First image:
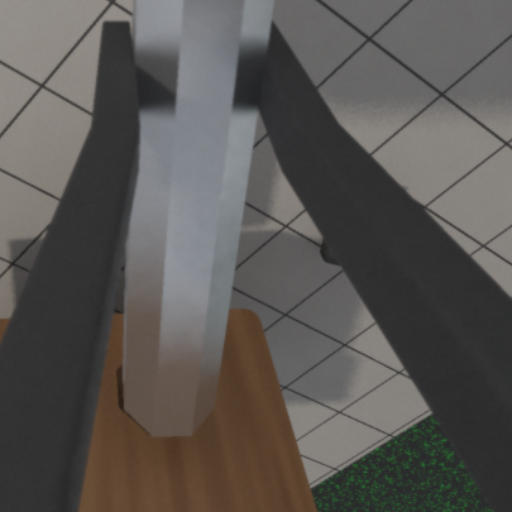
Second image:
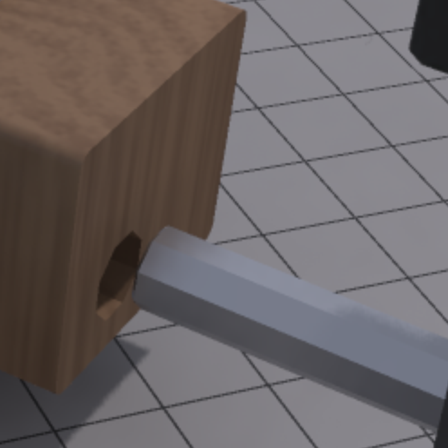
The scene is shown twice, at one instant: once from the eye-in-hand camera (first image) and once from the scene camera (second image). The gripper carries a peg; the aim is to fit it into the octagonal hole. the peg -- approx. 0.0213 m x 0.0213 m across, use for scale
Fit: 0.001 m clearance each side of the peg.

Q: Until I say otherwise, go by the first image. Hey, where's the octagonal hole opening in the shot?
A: (162, 386)
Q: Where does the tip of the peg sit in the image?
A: (167, 393)
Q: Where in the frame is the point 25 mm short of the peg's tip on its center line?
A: (172, 325)
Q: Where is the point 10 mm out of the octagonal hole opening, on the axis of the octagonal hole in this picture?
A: (164, 362)
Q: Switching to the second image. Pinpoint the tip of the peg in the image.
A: (150, 266)
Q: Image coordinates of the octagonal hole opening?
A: (118, 275)
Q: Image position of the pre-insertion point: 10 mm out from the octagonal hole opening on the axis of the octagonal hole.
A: (152, 289)
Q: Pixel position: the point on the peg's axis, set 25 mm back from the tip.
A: (237, 301)
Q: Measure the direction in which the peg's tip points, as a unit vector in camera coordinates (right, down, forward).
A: [-0.87, -0.38, 0.32]
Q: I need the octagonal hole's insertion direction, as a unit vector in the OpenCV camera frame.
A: [-0.87, -0.37, 0.32]
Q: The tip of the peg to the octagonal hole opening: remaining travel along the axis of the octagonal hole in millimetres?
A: 8.4 mm
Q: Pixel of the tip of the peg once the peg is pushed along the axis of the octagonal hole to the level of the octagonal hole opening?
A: (121, 254)
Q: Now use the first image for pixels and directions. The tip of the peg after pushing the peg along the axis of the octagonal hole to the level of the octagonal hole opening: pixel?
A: (165, 413)
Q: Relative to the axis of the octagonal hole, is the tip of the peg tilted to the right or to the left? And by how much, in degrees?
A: 0.1° right
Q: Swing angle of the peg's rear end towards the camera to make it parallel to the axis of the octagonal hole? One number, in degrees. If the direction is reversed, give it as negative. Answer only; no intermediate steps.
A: 0.6
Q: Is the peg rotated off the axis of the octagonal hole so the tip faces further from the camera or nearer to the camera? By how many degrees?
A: 0.6° nearer
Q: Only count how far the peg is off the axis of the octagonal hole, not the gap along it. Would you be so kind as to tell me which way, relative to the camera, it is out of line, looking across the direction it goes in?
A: Toward the camera
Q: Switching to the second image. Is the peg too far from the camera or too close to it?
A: Too close to the camera, by 4.1 mm.
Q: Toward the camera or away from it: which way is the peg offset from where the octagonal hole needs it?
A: Toward
